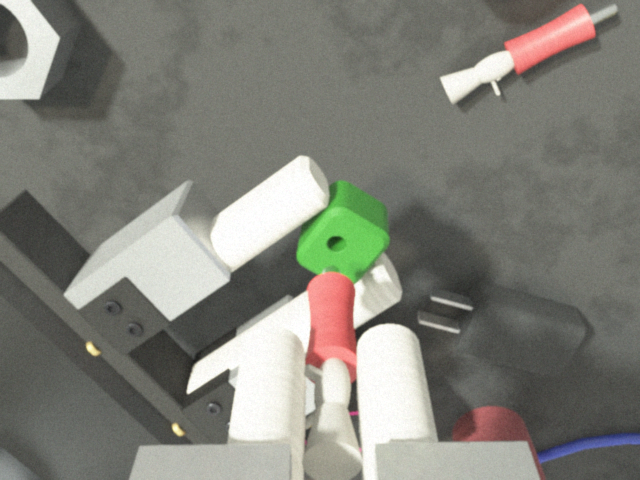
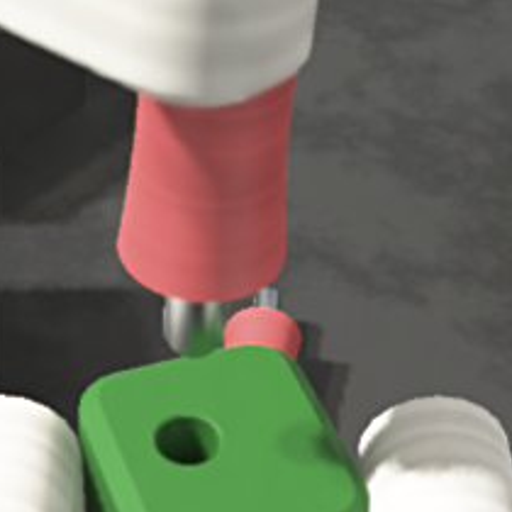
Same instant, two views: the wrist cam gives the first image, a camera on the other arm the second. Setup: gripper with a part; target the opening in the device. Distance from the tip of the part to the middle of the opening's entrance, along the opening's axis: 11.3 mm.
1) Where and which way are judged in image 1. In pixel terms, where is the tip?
(331, 271)

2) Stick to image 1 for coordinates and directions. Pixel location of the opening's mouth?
(336, 244)

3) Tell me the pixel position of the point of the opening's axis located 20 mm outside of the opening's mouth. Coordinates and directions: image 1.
(333, 291)

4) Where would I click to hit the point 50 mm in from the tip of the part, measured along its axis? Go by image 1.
(332, 435)

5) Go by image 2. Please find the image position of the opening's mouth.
(188, 439)

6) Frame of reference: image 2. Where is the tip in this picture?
(193, 341)

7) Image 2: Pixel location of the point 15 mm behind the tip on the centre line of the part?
(209, 170)

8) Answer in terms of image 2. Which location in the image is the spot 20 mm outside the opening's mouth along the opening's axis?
(201, 241)

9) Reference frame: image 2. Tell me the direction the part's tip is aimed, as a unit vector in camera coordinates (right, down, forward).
[-0.08, 0.77, 0.64]

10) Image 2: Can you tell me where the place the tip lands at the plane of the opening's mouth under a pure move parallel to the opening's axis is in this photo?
(186, 447)

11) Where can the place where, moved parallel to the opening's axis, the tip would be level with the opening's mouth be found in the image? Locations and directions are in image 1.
(333, 245)

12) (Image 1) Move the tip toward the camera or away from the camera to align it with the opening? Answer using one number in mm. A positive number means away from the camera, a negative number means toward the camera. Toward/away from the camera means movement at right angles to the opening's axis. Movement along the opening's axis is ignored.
0

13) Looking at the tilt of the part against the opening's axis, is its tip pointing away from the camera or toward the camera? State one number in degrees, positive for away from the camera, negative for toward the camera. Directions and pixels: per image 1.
1

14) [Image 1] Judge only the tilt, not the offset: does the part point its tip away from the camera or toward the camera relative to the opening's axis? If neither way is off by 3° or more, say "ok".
ok

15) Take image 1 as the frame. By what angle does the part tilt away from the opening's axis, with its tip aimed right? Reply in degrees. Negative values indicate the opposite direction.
-3

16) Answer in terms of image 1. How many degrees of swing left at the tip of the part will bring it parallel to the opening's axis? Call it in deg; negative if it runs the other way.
-3

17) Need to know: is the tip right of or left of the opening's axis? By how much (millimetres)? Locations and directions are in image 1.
left, 1 mm
